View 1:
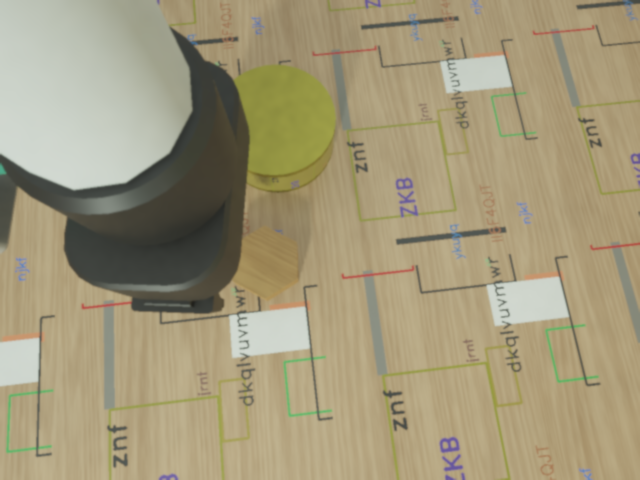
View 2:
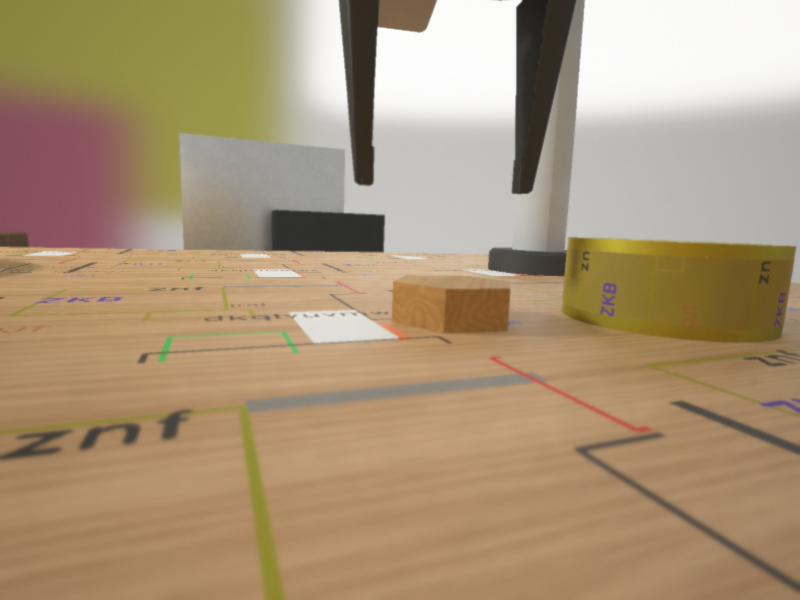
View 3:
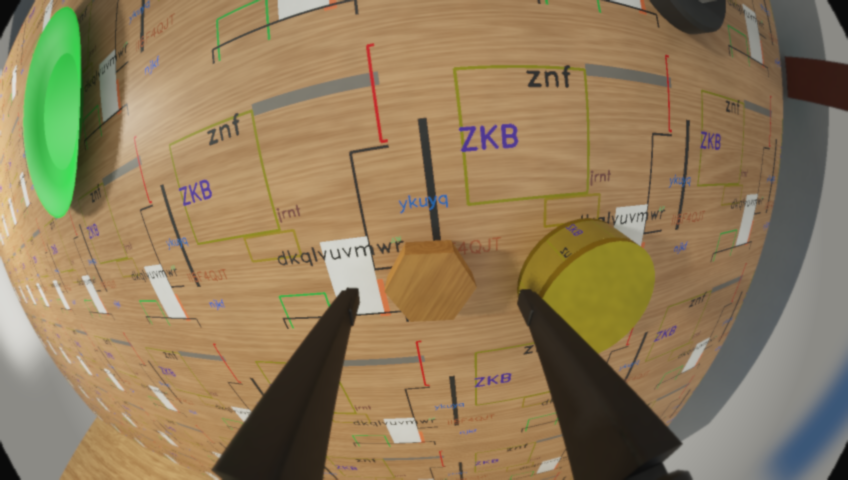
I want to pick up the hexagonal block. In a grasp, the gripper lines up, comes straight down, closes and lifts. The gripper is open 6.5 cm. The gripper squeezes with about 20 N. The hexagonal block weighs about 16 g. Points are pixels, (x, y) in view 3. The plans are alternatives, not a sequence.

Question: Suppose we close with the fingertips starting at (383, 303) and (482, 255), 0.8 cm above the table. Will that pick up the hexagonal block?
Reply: Yes.

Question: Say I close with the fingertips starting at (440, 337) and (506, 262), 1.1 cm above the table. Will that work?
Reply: No

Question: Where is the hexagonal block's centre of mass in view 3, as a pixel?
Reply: (430, 282)

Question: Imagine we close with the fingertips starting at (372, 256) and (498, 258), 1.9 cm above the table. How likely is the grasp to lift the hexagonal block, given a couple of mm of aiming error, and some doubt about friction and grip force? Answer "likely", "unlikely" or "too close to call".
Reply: unlikely

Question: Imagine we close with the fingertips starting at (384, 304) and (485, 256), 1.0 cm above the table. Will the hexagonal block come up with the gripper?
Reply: Yes

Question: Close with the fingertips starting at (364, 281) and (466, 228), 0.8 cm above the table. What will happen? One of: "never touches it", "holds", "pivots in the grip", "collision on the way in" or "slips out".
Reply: slips out
